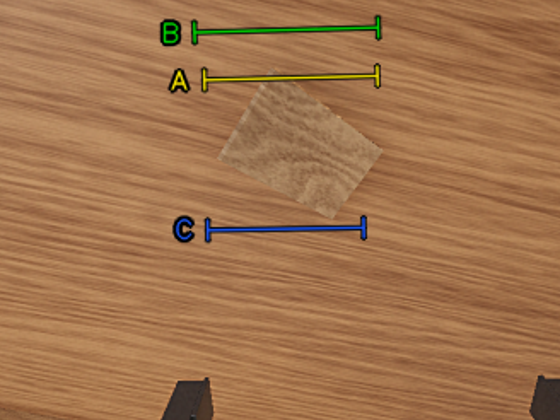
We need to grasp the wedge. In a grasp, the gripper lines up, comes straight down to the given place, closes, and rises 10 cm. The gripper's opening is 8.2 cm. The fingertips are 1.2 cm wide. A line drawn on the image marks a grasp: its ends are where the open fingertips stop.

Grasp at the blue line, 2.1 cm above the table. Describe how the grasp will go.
The fingers miss it, and close on air.
